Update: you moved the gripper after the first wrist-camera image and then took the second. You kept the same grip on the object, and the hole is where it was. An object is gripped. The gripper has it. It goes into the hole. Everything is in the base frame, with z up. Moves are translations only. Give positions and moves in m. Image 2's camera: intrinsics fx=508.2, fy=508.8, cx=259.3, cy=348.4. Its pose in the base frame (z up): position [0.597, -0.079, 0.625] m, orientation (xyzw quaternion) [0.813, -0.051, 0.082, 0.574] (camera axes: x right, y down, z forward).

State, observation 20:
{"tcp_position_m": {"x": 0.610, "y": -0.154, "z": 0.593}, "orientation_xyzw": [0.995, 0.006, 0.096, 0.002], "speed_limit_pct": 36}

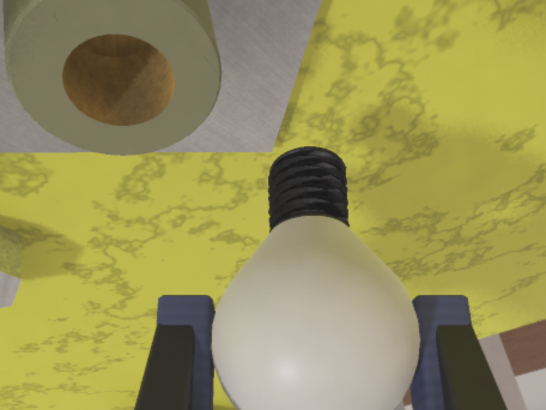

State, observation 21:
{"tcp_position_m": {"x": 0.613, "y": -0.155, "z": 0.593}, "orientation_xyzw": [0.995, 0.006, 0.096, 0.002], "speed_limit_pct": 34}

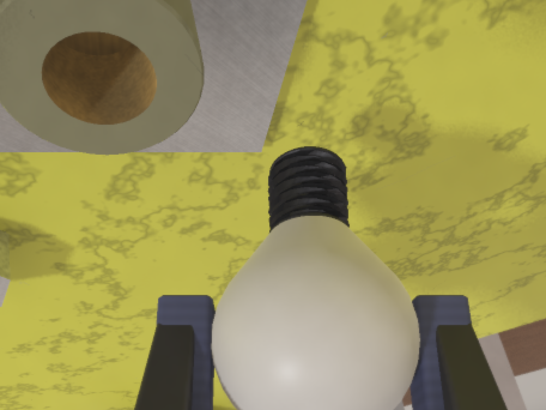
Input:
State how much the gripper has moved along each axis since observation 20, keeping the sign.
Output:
{"x": 0.003, "y": -0.001, "z": 0.000}
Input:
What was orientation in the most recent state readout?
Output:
[0.995, 0.006, 0.096, 0.002]
